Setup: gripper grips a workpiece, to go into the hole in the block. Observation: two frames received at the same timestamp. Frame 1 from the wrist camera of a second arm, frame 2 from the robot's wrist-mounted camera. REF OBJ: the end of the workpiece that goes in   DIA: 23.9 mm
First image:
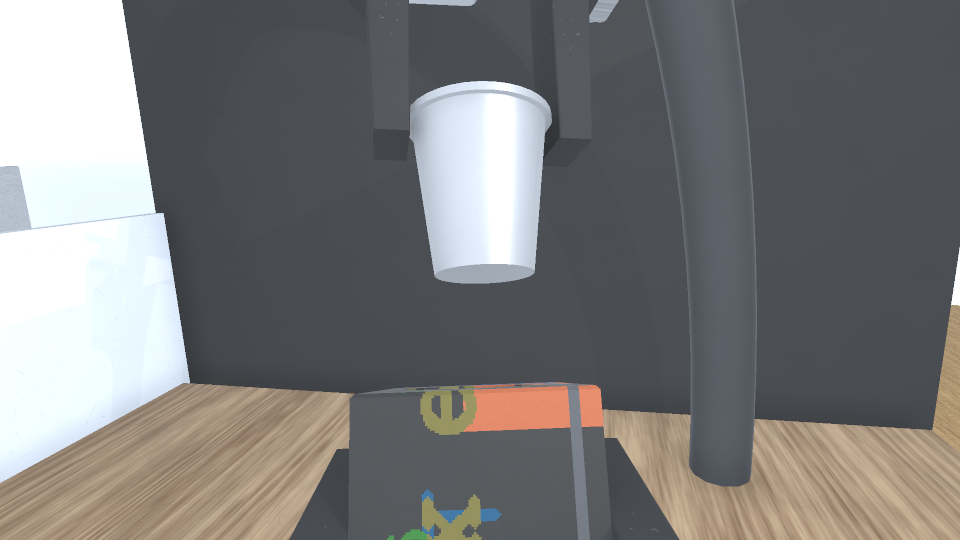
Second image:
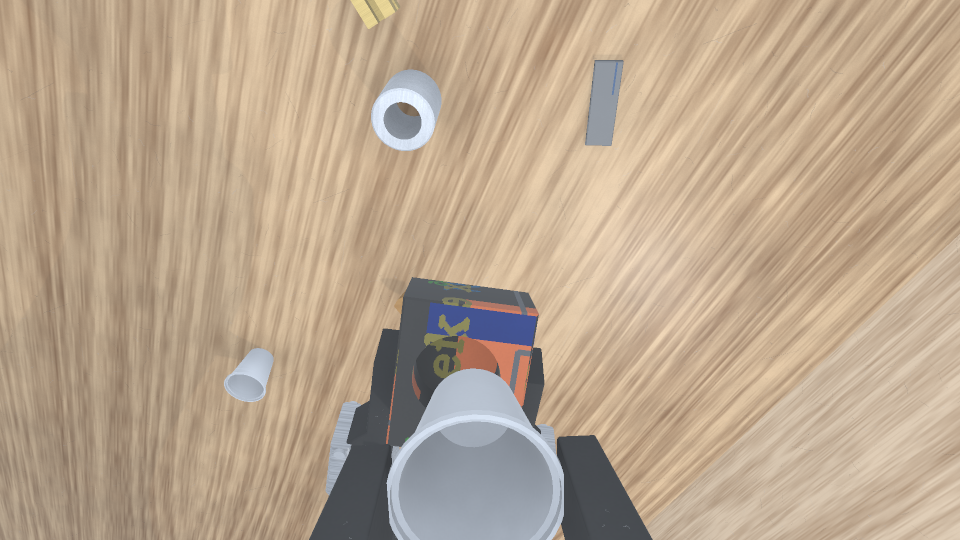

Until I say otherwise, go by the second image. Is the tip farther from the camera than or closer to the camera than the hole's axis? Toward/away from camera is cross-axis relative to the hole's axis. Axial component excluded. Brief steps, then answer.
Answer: The second image: tip at (473, 409), hole at (456, 378)
The first image: tip at (484, 274), hole at (468, 386)
Let g be the gap along the axis, d the offset away from the second image's camera, and s the offset to the right in the second image
s ≈ 5.0 mm
In the second image it looks 8.3 mm out along the axis: 0.39 g + 0.92 d - 0.03 s = 8.3
In the first image it looks 26.1 mm out along the axis: 1.0 g - 0.02 d = 26.1
Solving: g = 26.1 mm, d = -1.9 mm
Answer: closer
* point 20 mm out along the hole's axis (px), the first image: (465, 298)
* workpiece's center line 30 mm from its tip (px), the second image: (475, 471)
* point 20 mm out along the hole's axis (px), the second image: (455, 406)
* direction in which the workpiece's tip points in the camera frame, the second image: [-0.03, -0.20, 0.98]
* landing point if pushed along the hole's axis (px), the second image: (471, 372)
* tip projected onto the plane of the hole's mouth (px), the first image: (489, 385)

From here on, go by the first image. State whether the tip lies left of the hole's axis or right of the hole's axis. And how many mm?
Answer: right, 4.7 mm

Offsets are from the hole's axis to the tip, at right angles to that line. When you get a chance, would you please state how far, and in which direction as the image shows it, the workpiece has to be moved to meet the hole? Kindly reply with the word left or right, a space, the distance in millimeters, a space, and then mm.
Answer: left 4.7 mm
